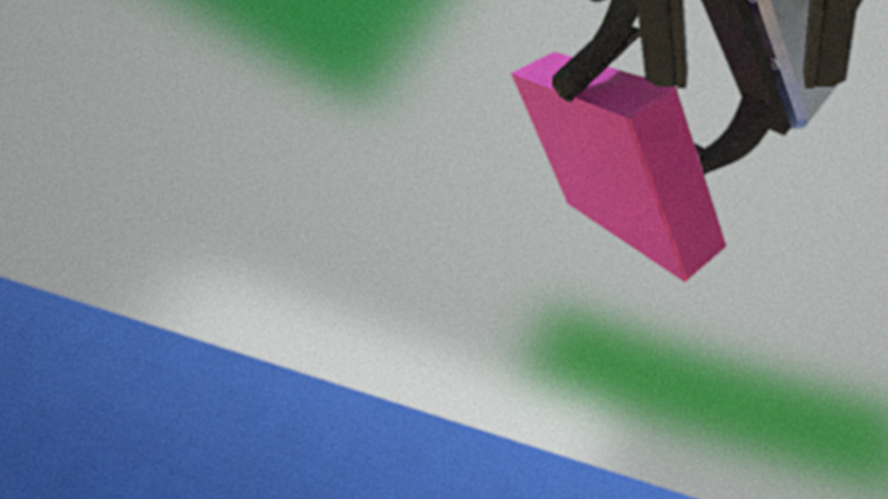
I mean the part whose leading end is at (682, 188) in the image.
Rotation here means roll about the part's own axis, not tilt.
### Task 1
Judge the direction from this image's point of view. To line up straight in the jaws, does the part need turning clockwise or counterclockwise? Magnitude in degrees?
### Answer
counterclockwise, 16 degrees
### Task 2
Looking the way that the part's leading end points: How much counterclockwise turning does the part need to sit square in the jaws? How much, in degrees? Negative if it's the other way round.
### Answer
-16
